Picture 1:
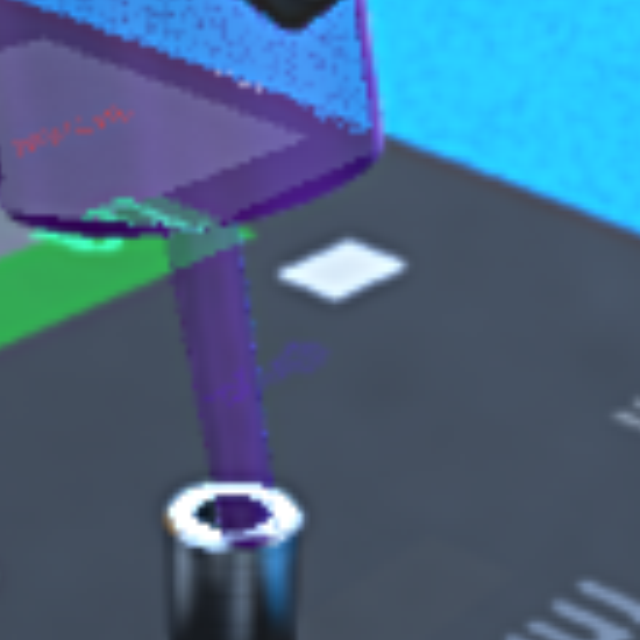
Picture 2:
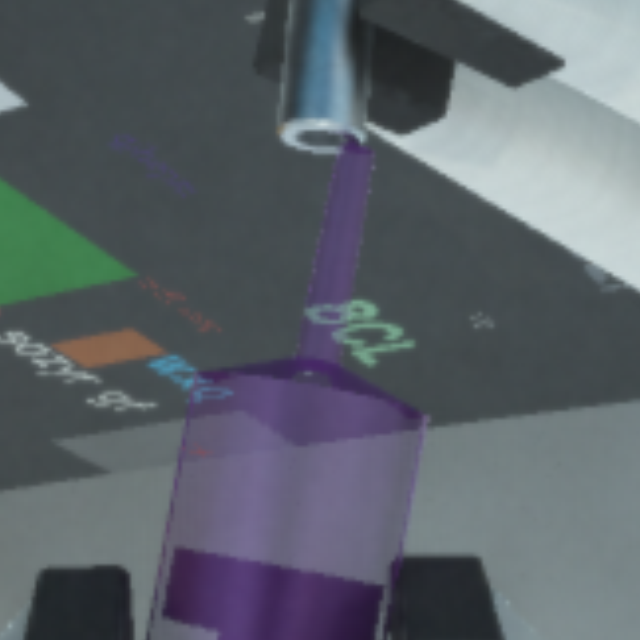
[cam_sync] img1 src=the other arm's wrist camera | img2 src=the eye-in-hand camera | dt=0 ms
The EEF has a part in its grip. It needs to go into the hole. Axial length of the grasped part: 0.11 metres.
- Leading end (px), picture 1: (250, 532)
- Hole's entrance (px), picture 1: (232, 512)
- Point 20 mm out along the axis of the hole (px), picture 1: (232, 179)
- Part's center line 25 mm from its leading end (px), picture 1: (180, 105)
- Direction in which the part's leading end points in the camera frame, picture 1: [0.15, 0.83, 0.55]
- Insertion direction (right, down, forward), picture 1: [0.00, 0.82, 0.57]
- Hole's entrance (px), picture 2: (320, 139)
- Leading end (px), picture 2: (356, 149)
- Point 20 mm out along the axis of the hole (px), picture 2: (300, 363)
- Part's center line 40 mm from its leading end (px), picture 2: (272, 605)
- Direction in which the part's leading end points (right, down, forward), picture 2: [0.18, -0.98, -0.09]
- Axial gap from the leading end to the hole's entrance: 0 mm
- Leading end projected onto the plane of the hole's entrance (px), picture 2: (357, 145)
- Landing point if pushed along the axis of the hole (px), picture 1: (250, 538)

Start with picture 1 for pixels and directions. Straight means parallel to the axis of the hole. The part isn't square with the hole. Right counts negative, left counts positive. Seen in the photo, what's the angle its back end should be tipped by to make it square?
-8.4°

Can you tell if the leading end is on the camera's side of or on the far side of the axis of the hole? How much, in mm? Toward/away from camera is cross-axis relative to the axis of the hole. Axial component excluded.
Camera's side, 3 mm

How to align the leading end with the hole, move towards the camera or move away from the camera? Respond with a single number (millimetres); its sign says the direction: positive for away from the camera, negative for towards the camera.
3

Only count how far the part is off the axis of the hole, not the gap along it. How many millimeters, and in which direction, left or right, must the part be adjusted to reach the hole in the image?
1 mm, left

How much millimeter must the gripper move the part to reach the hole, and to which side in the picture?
1 mm to the left

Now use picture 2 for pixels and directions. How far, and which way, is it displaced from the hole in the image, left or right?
3 mm right

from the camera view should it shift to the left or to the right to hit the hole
to the left
